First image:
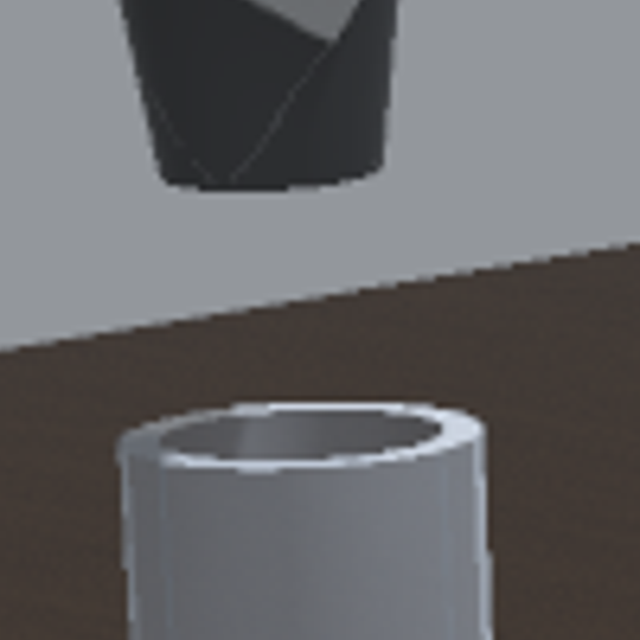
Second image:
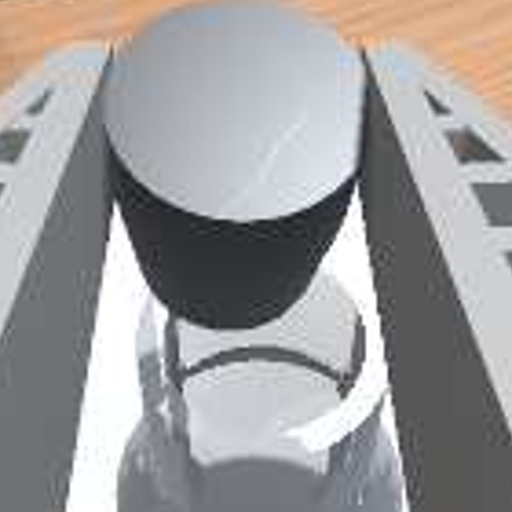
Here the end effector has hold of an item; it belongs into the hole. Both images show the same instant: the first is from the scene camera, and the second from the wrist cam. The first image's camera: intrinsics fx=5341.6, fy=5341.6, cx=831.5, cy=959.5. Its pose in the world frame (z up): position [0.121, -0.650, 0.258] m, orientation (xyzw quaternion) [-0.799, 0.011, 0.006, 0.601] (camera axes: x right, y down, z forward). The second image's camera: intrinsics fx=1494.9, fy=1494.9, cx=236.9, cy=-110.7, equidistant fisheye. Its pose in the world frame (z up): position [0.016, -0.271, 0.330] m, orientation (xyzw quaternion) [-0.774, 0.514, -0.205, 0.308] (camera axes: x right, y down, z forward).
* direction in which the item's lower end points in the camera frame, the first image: [0.03, 0.94, 0.33]
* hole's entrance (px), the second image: (264, 340)
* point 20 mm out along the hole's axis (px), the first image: (287, 172)
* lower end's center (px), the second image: (227, 251)
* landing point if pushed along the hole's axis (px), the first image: (284, 426)
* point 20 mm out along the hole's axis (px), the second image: (267, 249)
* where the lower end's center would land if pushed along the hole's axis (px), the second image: (228, 341)
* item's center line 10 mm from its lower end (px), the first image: (262, 39)
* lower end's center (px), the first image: (271, 170)
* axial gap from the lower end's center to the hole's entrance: 19.7 mm
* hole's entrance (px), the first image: (301, 434)
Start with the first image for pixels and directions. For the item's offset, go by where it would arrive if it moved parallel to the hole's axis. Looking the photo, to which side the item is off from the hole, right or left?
Left
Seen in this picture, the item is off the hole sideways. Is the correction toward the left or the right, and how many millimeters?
Toward the right, 1.2 mm
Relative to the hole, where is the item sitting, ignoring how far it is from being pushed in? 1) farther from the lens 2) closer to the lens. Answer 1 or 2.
1
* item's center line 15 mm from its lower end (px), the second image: (233, 172)
